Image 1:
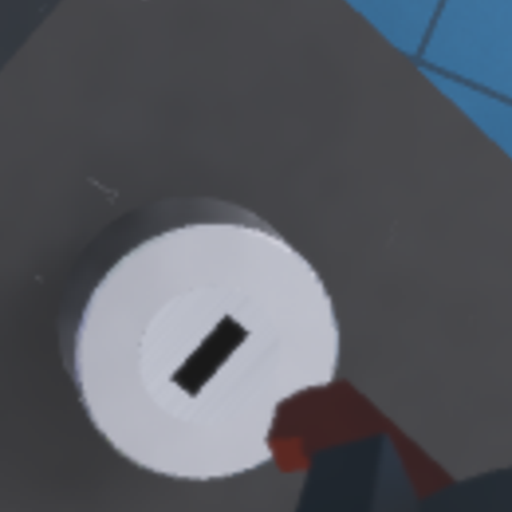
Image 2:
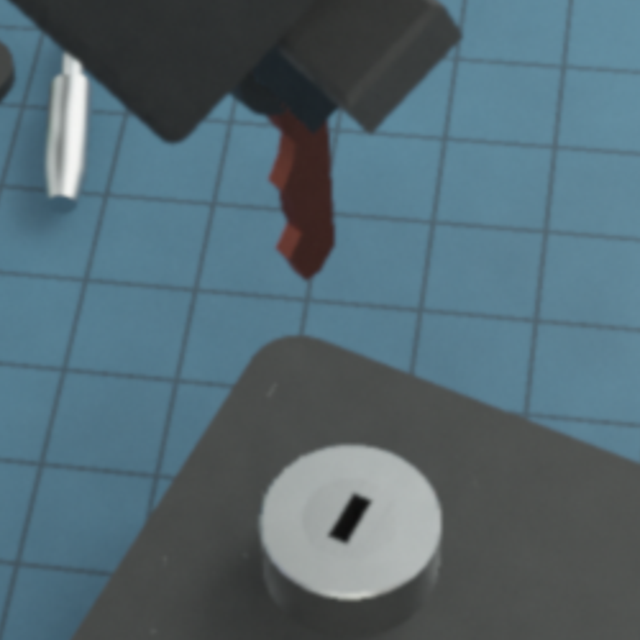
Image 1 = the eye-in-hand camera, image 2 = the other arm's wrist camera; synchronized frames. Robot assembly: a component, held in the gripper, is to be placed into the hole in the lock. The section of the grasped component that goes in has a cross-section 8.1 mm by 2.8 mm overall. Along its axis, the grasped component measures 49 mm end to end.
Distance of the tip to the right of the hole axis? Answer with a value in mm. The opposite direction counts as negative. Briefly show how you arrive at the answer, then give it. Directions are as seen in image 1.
Tip at (297, 411), hole at (210, 355)
Gap along the axis ≈ 46.1 mm
Pushed straight in, it lands at (179, 257)
Its miss has a component of 27.4 px left
Scale that way ≈ 10.17 px/mm
Offset = 27.4 / 10.17 = 2.7 mm
=> -2.7
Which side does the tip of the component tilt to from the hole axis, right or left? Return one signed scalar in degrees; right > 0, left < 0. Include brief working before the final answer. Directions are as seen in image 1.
Tip at (297, 411)
10 mm back along its center line: (330, 446)
If it were straight, that would be at (332, 455)
The difference has a component of 1.4 px left
At about 13.62 px/mm, that's 1.4 / 13.62 = 0.1 mm
Its rear end leans asin(0.1 / 10) = 1° that way, so its tip points right
=> 1
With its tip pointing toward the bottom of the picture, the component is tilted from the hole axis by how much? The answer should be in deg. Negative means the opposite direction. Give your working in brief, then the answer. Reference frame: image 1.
Tip at (297, 411)
10 mm back along its center line: (330, 446)
If it were straight, that would be at (332, 455)
The difference has a component of 9.7 px toward the top of the picture
At about 13.13 px/mm, that's 9.7 / 13.13 = 0.7 mm
Its rear end leans asin(0.7 / 10) = 4° that way, so its tip points toward the bottom of the picture
=> 4
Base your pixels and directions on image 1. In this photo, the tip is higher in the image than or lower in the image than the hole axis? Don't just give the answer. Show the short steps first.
Tip at (297, 411), hole at (210, 355)
Gap along the axis ≈ 46.1 mm
Pushed straight in, it lands at (179, 257)
Its miss has a component of 100.1 px toward the top of the picture
Scale that way ≈ 9.88 px/mm
Offset = 100.1 / 9.88 = 10.1 mm
=> higher
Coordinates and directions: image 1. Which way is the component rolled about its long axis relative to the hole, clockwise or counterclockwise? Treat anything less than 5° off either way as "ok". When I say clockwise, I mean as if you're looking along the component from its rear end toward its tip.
clockwise
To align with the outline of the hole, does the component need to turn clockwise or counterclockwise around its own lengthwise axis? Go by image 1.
counterclockwise
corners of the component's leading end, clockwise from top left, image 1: (275, 403), (303, 387), (319, 418), (291, 434)
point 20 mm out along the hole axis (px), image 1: (256, 421)
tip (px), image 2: (306, 271)
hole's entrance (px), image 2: (350, 518)
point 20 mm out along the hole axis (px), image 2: (350, 440)
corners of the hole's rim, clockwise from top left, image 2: (353, 492), (373, 500), (347, 545), (326, 536)
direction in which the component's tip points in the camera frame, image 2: [0.11, 0.57, 0.81]
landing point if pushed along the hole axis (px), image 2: (312, 468)
